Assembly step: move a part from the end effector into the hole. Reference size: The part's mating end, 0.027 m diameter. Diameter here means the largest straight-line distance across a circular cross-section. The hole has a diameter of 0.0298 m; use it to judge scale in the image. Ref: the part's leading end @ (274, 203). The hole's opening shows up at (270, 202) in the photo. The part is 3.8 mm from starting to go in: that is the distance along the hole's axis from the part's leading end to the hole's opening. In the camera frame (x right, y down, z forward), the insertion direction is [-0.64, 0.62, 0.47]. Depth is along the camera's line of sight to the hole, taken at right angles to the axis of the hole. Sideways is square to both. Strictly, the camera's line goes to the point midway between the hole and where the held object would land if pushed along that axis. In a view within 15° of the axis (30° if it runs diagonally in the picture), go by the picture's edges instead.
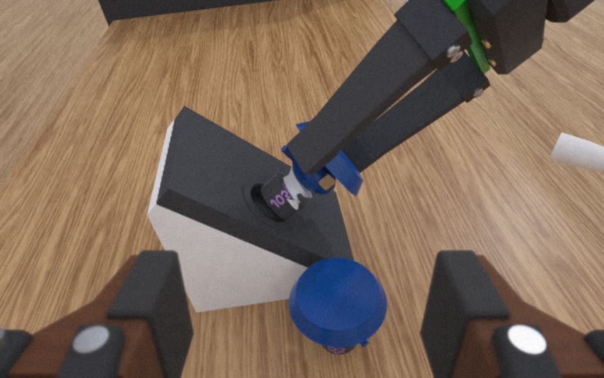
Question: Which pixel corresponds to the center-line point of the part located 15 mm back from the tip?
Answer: (292, 189)

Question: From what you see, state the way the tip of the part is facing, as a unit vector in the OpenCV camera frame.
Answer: [-0.75, 0.63, 0.20]

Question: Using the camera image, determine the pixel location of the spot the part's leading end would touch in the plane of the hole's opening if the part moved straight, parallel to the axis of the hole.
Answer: (271, 207)

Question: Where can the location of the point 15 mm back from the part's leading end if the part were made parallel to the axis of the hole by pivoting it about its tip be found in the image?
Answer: (289, 189)

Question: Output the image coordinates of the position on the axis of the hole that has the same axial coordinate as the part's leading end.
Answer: (274, 198)

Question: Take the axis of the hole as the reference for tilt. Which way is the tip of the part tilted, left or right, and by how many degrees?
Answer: Left, 5 degrees

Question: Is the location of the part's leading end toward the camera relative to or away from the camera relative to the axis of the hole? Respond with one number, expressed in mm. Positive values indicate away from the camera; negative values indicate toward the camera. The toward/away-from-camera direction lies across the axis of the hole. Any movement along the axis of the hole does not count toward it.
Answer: -4.0

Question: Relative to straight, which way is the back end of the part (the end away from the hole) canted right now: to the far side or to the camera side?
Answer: Far side

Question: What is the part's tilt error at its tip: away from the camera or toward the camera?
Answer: The tip is off by 16° toward the camera.
